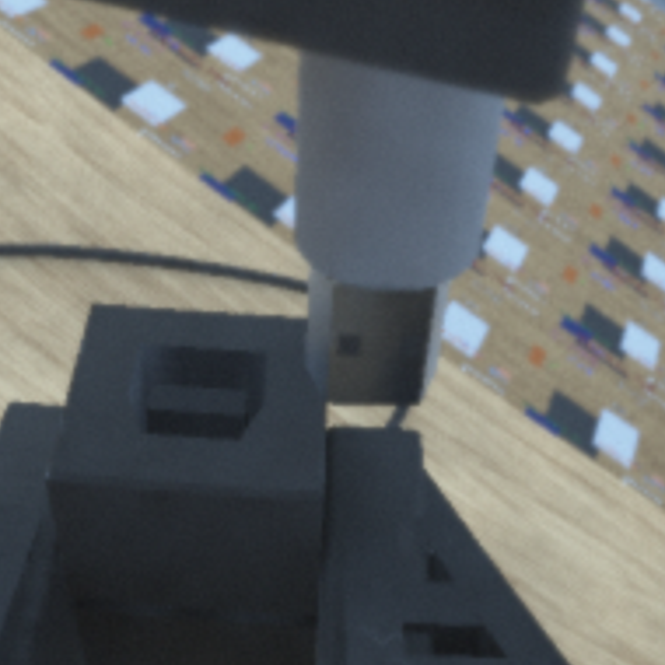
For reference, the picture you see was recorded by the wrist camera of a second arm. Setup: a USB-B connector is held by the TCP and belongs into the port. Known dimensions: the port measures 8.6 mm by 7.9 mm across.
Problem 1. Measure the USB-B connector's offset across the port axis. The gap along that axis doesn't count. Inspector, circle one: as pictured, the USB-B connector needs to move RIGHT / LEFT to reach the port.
Left
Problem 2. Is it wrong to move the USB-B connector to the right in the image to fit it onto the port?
Yes
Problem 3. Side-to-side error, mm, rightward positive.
10.9 mm
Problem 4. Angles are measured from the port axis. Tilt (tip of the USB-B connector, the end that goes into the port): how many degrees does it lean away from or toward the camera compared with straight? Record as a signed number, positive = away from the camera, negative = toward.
4.8°
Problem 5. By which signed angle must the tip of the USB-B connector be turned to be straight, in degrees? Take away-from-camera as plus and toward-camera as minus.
-4.8°
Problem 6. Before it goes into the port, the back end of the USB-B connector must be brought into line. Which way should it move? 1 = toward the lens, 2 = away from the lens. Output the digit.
2
